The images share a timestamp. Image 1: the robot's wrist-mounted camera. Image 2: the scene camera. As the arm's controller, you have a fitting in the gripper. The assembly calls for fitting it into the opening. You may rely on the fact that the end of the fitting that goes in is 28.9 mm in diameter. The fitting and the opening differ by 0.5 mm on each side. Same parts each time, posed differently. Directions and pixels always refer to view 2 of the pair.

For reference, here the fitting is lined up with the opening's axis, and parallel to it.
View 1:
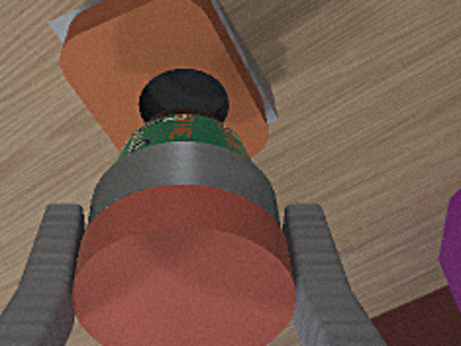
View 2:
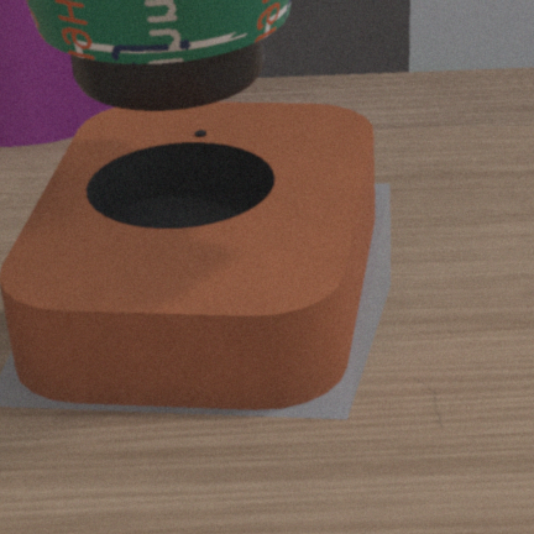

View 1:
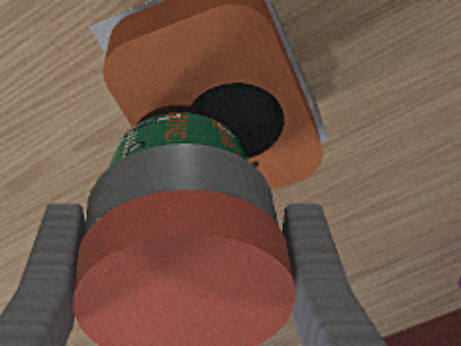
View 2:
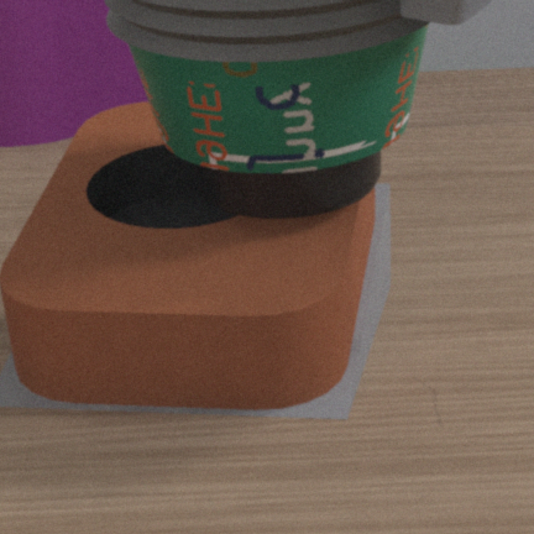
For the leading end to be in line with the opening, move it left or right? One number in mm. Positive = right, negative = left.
-16.8
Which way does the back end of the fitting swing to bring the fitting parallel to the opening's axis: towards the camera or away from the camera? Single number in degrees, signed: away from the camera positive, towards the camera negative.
-4

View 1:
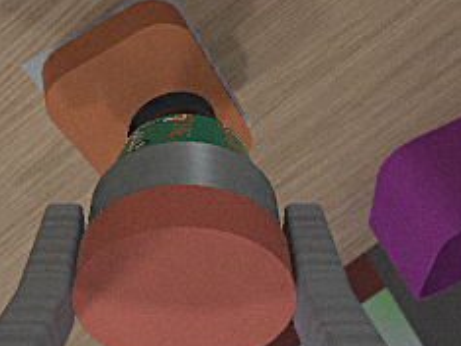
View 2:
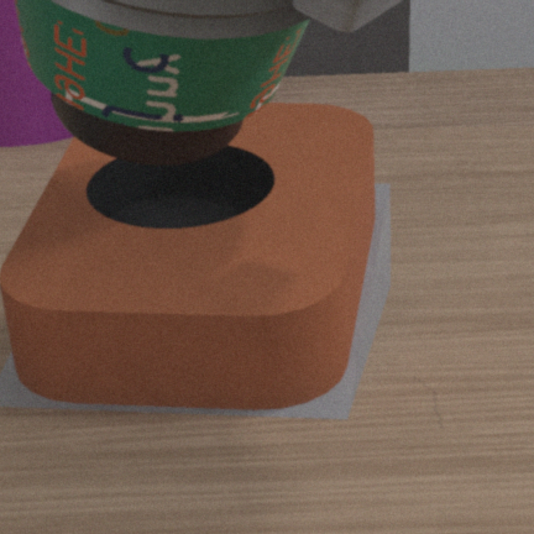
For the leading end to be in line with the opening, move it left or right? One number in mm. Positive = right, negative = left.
+3.9
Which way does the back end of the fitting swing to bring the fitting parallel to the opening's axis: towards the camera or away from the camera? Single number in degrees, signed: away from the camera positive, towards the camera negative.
+10

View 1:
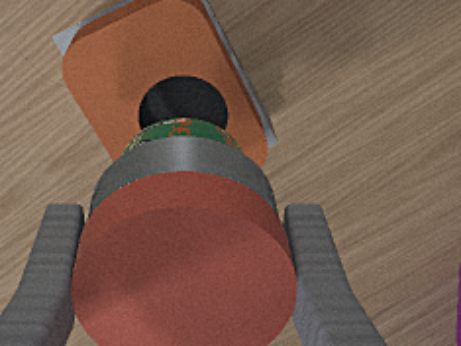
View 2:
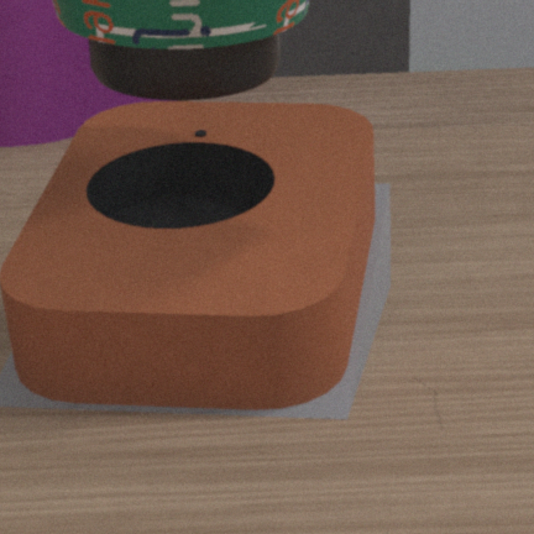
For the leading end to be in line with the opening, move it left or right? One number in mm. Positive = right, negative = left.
-2.5
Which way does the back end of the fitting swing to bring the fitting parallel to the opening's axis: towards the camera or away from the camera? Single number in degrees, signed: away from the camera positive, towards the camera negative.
-4

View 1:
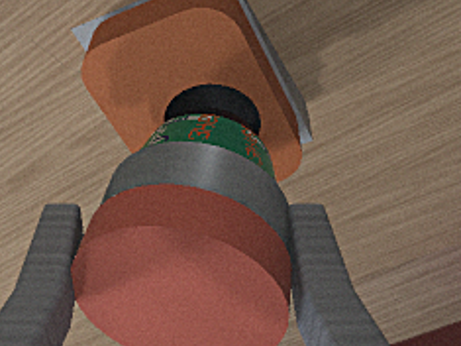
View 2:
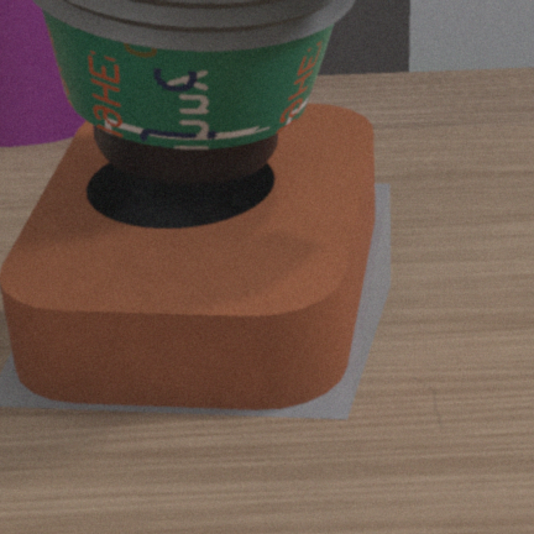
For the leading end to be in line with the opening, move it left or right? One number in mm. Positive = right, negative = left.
-1.5
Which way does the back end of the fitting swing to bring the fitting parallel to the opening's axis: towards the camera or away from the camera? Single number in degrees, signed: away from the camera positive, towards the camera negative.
+4
